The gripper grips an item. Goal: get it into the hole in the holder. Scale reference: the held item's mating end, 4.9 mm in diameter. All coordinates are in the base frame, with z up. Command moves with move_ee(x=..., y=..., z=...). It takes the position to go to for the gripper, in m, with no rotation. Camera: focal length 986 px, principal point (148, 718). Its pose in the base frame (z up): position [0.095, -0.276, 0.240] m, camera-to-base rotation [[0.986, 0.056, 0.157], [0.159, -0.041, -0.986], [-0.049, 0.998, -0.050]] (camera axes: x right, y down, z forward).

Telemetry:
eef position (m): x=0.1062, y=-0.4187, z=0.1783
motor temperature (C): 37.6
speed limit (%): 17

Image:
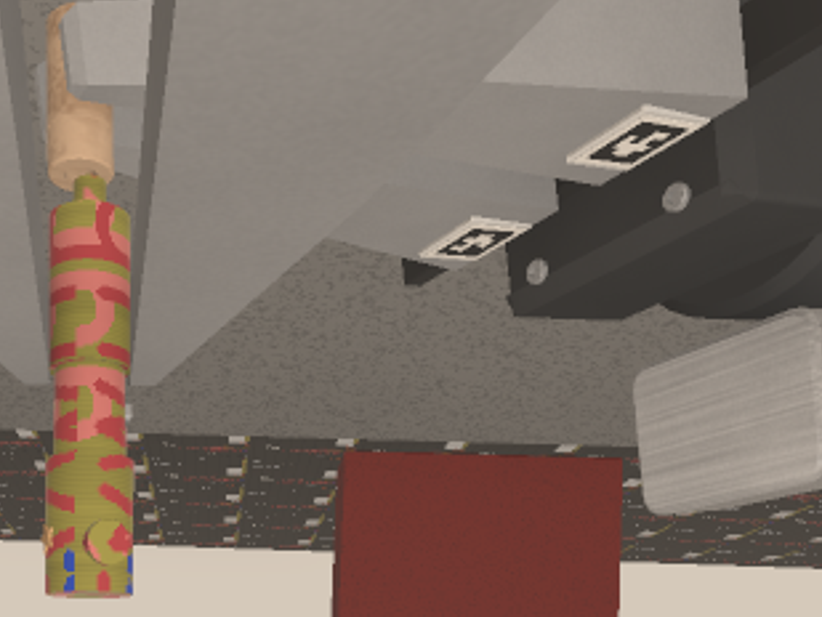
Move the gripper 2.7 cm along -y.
move_ee(x=0.1062, y=-0.4457, z=0.1783)
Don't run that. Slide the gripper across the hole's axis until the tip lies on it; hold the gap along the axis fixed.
move_ee(x=0.1062, y=-0.4326, z=0.1778)
